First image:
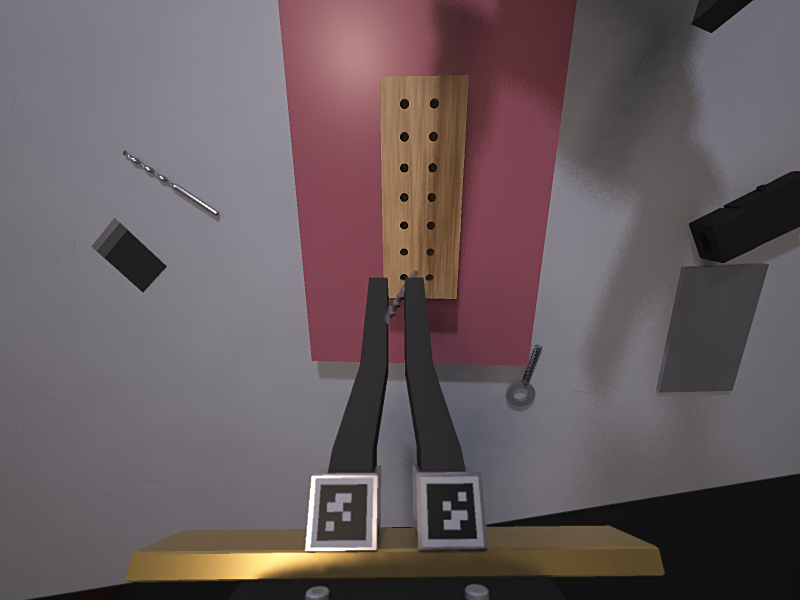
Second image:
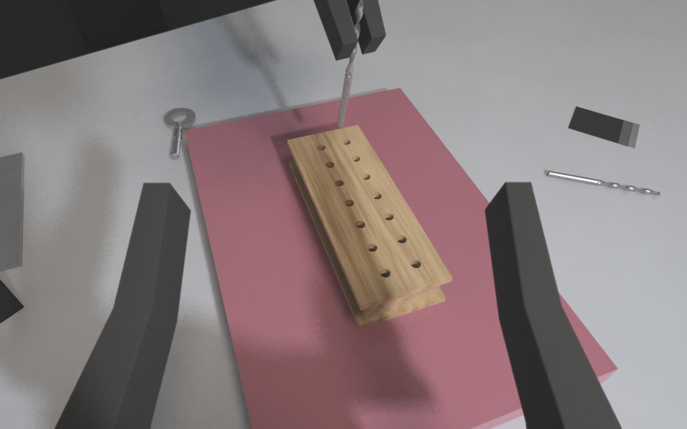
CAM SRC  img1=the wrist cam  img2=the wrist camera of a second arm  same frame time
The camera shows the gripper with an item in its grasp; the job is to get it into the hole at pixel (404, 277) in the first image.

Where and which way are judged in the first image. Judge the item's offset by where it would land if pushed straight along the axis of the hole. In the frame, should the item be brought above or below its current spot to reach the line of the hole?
Below
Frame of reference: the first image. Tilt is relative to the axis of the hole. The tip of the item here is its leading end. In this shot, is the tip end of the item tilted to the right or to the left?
It's tilted to the right.
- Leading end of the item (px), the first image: (414, 273)
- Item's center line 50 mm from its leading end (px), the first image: (394, 307)
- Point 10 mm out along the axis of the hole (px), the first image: (403, 282)
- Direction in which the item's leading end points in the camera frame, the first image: [0.18, -0.31, 0.93]
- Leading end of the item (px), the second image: (340, 125)
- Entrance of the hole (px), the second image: (346, 142)
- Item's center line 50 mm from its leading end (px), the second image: (357, 24)
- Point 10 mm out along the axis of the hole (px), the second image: (346, 126)
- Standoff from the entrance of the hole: 16.7 mm
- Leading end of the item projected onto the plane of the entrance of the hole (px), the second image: (340, 152)
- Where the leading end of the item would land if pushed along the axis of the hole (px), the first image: (414, 266)
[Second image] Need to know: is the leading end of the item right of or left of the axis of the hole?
Left
